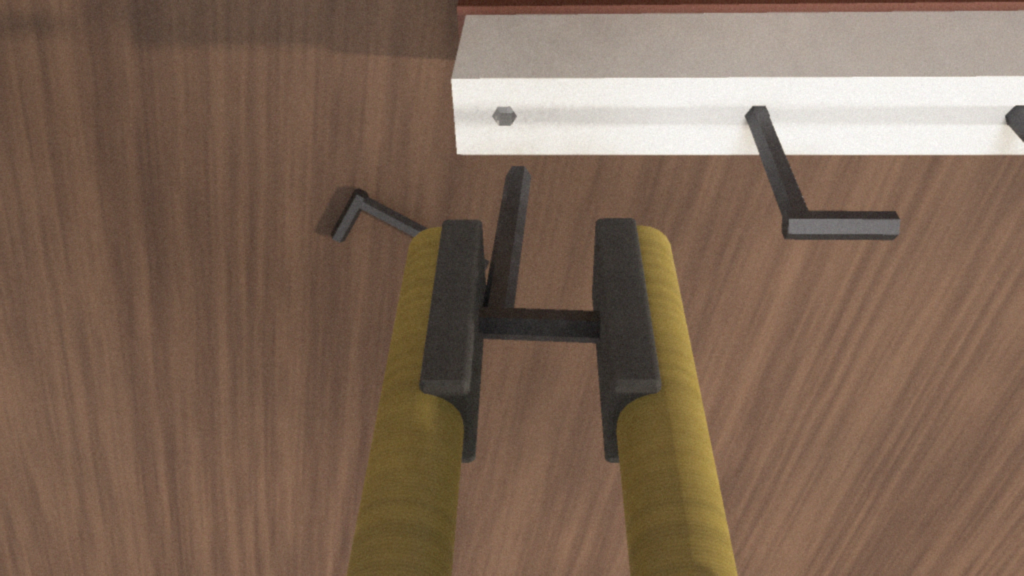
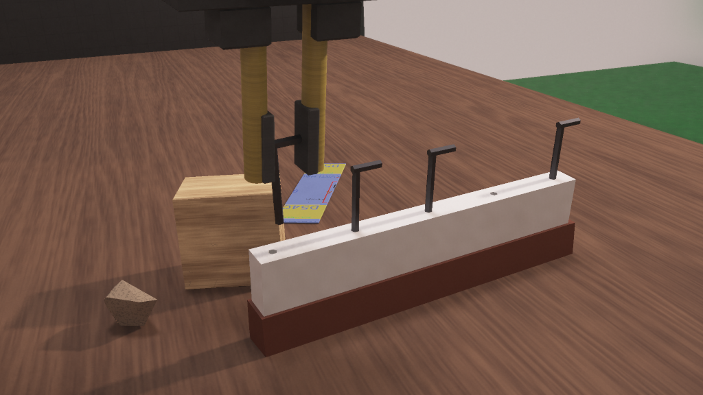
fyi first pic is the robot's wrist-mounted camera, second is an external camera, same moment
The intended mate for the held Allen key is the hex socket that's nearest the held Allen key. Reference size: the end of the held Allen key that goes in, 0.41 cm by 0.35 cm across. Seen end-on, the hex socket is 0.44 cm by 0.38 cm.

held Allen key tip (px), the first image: [518, 175]
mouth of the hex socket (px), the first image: [504, 116]
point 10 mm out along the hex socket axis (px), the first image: [501, 145]
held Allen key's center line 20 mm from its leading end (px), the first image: [507, 246]
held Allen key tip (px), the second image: [279, 223]
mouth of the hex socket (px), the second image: [272, 251]
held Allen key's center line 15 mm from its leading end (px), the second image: [276, 192]
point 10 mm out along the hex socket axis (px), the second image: [271, 232]
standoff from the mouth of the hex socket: 15 mm
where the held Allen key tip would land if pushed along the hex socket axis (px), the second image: [280, 252]
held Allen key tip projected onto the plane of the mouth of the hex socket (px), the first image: [521, 129]
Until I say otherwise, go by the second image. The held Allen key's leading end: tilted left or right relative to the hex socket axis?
right
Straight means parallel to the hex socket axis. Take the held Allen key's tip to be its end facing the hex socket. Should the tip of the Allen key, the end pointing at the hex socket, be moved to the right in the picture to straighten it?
No
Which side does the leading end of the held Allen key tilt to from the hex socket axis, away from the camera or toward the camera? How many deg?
1° toward
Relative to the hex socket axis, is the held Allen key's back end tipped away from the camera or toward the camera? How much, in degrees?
1° away
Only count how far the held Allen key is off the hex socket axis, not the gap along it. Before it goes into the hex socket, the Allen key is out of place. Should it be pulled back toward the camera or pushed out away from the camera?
Pushed out
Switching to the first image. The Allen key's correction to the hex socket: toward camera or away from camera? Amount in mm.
Toward camera, 2 mm.
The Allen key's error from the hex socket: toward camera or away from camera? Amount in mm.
Away from camera, 2 mm.
